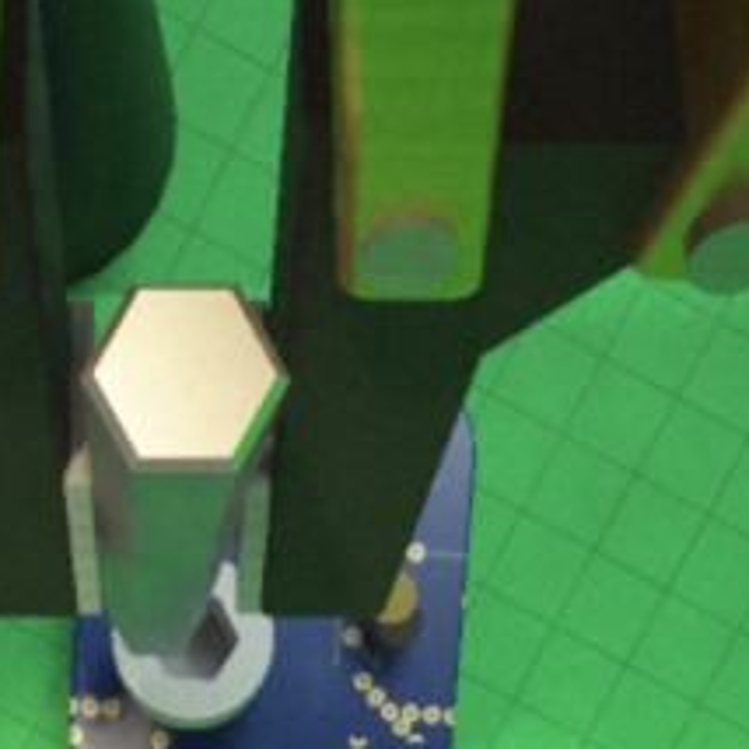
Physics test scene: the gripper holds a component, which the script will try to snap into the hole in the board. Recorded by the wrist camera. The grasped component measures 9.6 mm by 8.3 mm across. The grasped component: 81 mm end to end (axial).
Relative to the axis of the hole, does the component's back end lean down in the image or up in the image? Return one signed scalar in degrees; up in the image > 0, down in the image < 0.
-2
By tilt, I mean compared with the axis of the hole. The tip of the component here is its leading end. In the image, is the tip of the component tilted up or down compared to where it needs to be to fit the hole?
up
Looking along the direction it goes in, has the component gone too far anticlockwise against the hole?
Yes
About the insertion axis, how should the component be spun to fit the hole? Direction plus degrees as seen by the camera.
CW 4°
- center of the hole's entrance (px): (193, 637)
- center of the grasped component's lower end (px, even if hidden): (155, 613)
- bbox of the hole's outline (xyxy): [148, 594, 237, 680]
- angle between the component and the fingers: 24°
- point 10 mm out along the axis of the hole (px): (194, 623)
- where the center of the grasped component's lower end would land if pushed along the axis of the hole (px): (158, 640)
